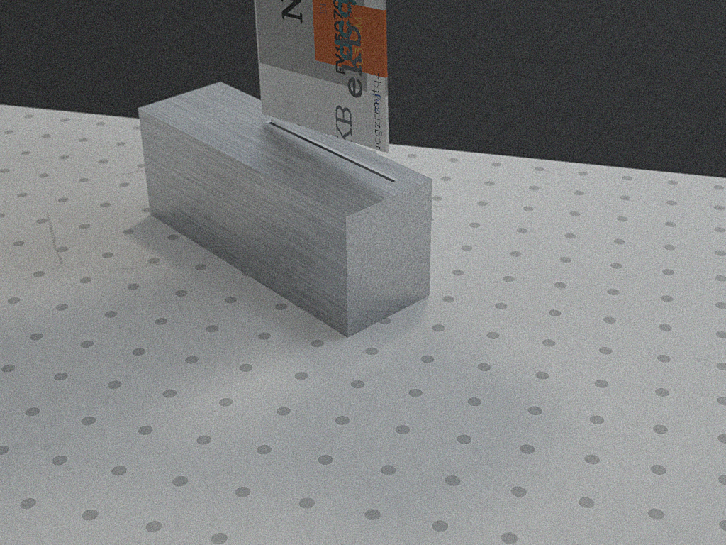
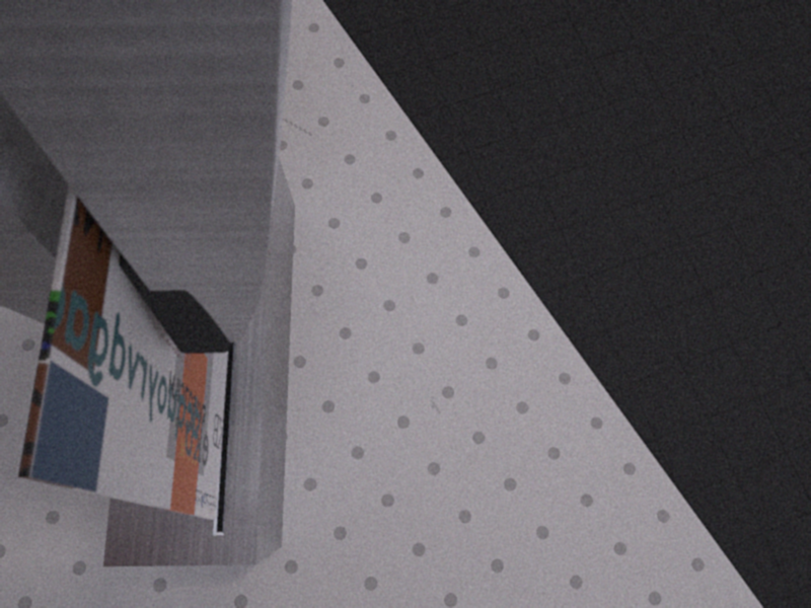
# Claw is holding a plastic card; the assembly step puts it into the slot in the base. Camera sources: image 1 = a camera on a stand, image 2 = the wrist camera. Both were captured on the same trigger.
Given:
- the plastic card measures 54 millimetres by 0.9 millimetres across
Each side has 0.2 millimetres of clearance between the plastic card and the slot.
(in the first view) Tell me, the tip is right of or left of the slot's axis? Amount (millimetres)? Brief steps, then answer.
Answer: Tip at [322, 132], slot at [328, 149]
Gap along the axis ≈ 4.3 mm
Pushed straight in, it lands at [322, 146]
Its miss has a component of 6.0 px left
Scale that way ≈ 3.5 px/mm
Offset = 6.0 / 3.5 = 1.7 mm
=> left, 1.7 mm
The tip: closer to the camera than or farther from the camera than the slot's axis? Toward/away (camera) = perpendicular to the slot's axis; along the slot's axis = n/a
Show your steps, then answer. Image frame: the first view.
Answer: The first view: tip at [322, 132], slot at [328, 149]
The second view: tip at [223, 388], slot at [226, 403]
Let g be the gap along the axis, d the offset away from the first view's camera, and s the offset to the right in the first view
s ≈ -1.7 mm
In the first view it looks 4.8 mm out along the axis: 0.91 g + 0.42 d = 4.8
In the second view it looks -2.5 mm across the axis (down is positive): -0.96 d + 0.27 s = -2.5
Solving: g = 4.3 mm, d = 2.1 mm
=> farther
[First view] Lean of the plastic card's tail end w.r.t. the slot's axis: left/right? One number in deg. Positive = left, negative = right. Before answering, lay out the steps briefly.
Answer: Tip at [322, 132]
30 mm back along its center line: [317, 27]
If it were straight, that would be at [319, 30]
The difference has a component of 2.1 px left
At about 3.67 px/mm, that's 2.1 / 3.67 = 0.6 mm
Its tail end leans asin(0.6 / 30) = 1° that way, so its tip points right
=> 1
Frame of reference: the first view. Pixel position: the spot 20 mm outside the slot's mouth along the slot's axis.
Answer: [326, 83]
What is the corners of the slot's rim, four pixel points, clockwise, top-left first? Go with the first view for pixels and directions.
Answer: [269, 122], [272, 121], [393, 178], [390, 180]
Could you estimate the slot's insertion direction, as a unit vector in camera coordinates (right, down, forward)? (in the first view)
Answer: [0.01, 0.86, 0.51]
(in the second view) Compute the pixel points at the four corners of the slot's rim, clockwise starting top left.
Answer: [230, 289], [236, 289], [222, 528], [215, 528]
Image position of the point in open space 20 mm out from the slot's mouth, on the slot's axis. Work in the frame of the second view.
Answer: [203, 392]
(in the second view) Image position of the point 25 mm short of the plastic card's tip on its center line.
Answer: [200, 357]
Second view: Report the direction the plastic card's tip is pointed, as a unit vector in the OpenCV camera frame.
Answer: [-0.10, 0.34, 0.94]
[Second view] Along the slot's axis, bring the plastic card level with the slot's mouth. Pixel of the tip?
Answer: [227, 391]
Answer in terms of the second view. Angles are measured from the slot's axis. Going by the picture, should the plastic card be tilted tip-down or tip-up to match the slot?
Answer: tip-up
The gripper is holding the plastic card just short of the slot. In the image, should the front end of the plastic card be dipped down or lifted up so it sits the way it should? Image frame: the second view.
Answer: up
